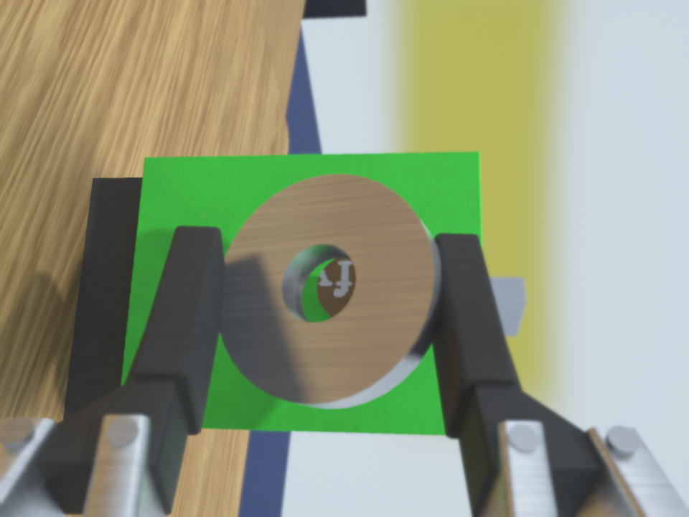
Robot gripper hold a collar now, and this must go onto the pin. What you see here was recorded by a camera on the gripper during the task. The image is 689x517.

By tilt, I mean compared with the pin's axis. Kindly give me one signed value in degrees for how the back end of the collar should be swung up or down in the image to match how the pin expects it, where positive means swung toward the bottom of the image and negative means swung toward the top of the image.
+6.0°
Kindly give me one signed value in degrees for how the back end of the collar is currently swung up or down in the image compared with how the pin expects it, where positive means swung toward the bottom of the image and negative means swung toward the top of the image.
-6.0°
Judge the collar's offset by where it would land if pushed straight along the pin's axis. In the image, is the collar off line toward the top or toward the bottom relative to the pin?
Toward the bottom
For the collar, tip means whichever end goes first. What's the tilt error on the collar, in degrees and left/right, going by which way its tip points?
16.2° right
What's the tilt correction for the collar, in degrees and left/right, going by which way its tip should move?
16.2° left
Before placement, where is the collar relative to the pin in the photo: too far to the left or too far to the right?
It's too far to the left.
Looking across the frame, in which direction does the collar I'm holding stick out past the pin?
To the left.
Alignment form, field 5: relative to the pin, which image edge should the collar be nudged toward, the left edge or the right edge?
Right edge
